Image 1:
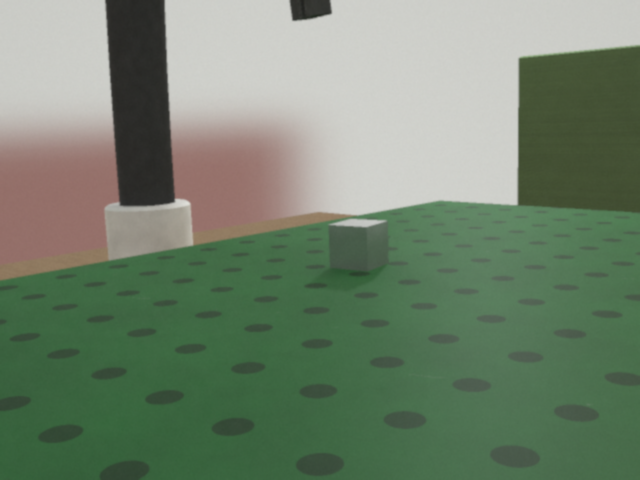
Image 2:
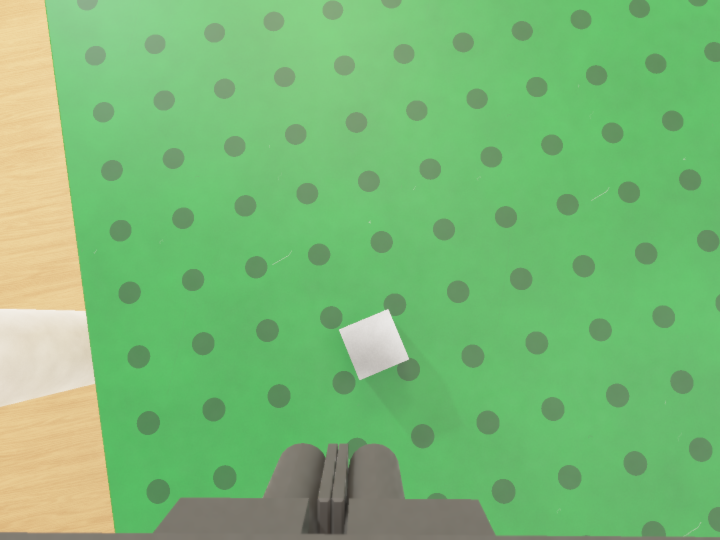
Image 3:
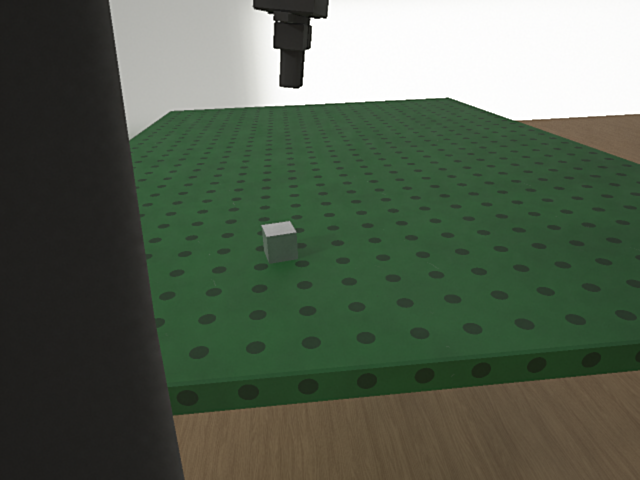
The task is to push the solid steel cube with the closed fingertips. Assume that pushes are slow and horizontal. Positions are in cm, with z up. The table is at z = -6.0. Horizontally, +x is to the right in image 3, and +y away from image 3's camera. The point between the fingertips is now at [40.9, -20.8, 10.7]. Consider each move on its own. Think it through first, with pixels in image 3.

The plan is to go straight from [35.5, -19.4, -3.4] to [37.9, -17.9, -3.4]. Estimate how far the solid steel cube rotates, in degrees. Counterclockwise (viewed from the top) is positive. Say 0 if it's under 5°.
Center of mass: [279, 242]
Path: [247, 233] to [273, 226]
Looking along the push, its line passes 1.6 cm left of the center of mass.
Pushing on the left turns it clockwise.
Answer: -41

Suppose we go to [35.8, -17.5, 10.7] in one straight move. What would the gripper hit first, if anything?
Path of the gripper's tip: [291, 86] to [238, 84]
Height above the table: 16.7 cm to 16.7 cm
Nothing is in the way.
Answer: Nothing

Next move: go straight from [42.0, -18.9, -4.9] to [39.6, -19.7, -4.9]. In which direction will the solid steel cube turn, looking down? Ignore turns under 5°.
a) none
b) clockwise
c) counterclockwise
Center of mass: [279, 242]
Path: [312, 242] to [288, 247]
Looking along the push, its line passes 0.7 cm left of the center of mass.
Pushing on the left turns it clockwise.
Answer: b
